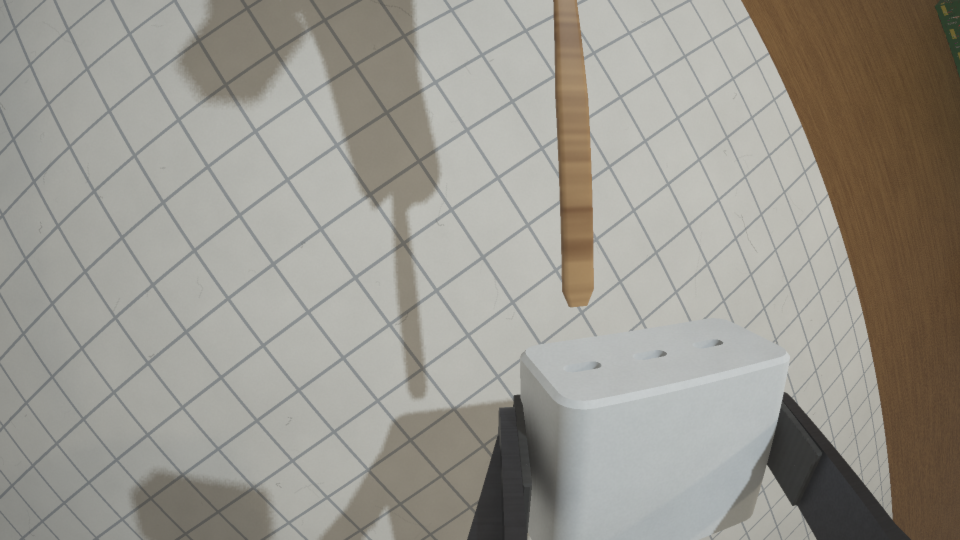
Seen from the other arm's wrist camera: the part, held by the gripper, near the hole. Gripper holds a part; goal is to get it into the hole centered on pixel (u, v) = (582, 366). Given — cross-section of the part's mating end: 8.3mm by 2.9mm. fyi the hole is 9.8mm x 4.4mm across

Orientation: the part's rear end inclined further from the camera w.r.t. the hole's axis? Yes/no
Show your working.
If it were straight, the part would be seen about 72° from end-on
It's seen about 75° from end-on
Its rear end leans 75 - 72 = 3° further from the camera, so its leading end points nearer to the camera
Answer: Yes

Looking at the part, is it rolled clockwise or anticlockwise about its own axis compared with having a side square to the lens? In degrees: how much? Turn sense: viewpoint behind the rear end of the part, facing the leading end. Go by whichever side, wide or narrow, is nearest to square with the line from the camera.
Anticlockwise, 19°

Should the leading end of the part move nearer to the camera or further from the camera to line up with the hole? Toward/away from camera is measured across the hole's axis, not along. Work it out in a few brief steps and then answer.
Leading end at (578, 305), hole at (582, 366)
Gap along the axis ≈ 12.2 mm
Pushed straight in, it lands at (576, 350)
Its miss has a component of 16.1 px further from the camera
Scale that way ≈ 1.6 px/mm
Offset = 16.1 / 1.6 = 10.1 mm
Answer: Nearer

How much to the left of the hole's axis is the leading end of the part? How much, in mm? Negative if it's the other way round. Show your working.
Leading end at (578, 305), hole at (582, 366)
Gap along the axis ≈ 12.2 mm
Pushed straight in, it lands at (576, 350)
Its miss has a component of 6.2 px to the left
Scale that way ≈ 3.98 px/mm
Offset = 6.2 / 3.98 = 1.6 mm
Answer: 1.6

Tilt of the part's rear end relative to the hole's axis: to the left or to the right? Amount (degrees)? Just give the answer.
Left, 1°

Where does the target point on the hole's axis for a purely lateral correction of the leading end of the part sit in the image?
(584, 319)

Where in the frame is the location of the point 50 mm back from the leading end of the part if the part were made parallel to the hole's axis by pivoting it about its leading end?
(577, 102)
